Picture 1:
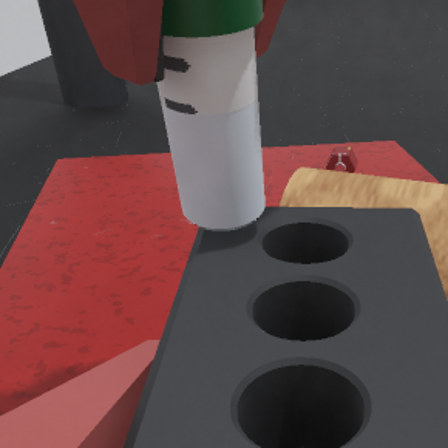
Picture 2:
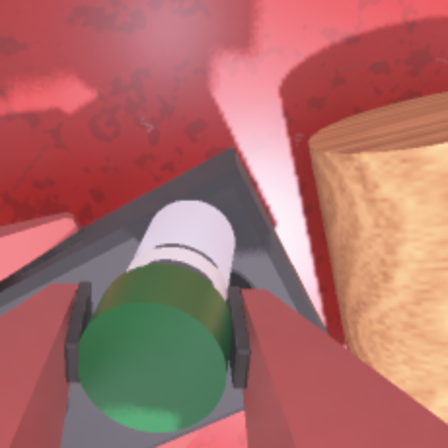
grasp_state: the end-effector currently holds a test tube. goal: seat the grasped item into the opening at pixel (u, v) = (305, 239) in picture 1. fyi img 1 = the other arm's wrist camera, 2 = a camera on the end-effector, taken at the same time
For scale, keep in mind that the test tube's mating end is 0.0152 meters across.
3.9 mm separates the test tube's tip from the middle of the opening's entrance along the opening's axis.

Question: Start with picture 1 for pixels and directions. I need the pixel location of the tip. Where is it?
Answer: (224, 210)
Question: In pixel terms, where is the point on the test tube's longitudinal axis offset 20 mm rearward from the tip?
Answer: (209, 98)
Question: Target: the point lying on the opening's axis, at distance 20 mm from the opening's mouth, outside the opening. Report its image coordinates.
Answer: (305, 126)
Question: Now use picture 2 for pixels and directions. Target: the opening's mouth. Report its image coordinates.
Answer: (213, 309)
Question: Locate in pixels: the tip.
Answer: (190, 240)
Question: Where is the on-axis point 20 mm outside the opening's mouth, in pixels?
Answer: (214, 361)
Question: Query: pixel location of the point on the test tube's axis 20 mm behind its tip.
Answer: (175, 290)
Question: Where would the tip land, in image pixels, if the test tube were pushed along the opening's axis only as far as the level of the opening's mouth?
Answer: (191, 233)
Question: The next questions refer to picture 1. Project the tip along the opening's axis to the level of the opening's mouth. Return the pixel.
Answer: (226, 229)
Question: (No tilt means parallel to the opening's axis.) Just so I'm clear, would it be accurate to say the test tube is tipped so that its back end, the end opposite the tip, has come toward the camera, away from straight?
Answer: Yes
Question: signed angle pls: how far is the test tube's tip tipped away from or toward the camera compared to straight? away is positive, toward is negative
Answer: +6°
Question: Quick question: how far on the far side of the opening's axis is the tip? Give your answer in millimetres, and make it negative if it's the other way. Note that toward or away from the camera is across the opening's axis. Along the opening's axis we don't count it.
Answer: 5
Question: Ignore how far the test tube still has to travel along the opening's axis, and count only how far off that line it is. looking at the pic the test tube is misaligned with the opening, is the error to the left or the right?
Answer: to the left
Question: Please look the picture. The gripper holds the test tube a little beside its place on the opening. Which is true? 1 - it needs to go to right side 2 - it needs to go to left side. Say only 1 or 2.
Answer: 1
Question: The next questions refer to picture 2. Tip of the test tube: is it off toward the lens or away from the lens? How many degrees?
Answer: Toward the lens, 3°
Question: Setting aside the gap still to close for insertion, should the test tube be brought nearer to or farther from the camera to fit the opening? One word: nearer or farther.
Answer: farther
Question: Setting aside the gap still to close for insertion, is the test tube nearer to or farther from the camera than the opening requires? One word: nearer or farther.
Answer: nearer
